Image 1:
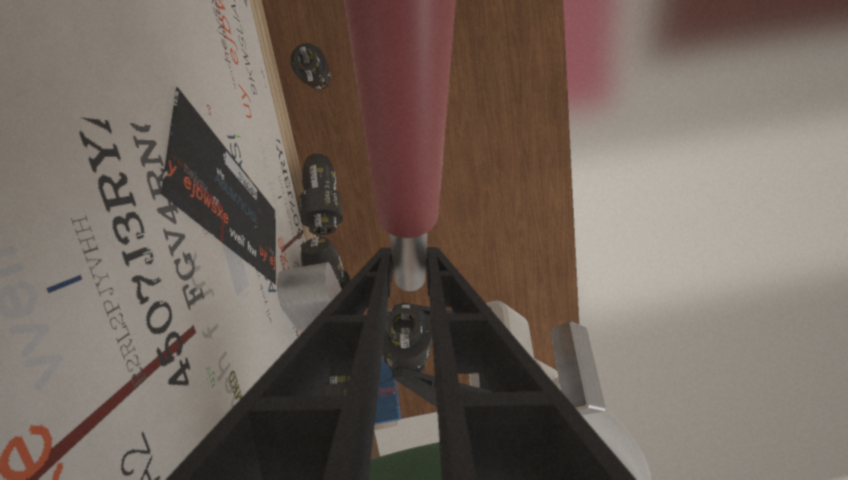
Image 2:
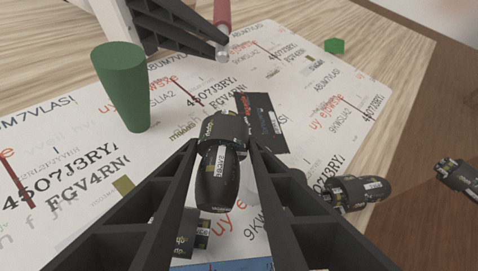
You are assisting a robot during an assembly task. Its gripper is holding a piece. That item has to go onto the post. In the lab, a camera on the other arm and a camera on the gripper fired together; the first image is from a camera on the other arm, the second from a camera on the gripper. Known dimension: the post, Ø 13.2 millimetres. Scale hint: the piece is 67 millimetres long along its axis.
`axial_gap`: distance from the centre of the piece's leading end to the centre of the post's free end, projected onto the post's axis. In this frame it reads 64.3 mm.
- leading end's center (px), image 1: x=403, y=323
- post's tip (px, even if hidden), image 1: x=410, y=279
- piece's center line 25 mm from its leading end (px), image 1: x=405, y=341
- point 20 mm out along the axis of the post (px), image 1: x=410, y=297
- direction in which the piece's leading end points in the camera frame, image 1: [0.00, -0.64, -0.77]
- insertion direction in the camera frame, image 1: [0.02, -0.53, -0.84]
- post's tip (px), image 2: x=222, y=59
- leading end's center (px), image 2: x=226, y=118
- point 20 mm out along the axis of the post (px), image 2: x=222, y=74
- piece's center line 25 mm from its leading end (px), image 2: x=222, y=146
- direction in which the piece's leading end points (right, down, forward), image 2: [0.07, -0.81, 0.57]
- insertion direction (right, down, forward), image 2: [-0.05, -0.83, 0.55]
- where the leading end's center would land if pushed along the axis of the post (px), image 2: x=225, y=63
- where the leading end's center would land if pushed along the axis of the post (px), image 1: x=398, y=273
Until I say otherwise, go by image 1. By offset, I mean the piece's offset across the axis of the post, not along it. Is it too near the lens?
No
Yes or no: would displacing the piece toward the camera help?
Yes
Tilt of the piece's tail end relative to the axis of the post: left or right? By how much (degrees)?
1 deg right
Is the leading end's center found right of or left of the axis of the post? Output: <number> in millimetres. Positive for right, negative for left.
-4.7
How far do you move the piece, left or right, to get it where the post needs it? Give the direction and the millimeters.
4.7 mm right
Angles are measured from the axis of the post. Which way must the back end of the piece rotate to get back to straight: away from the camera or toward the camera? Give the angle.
Away from the camera, 7°
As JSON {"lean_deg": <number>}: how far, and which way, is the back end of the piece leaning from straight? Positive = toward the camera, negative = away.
{"lean_deg": 7}
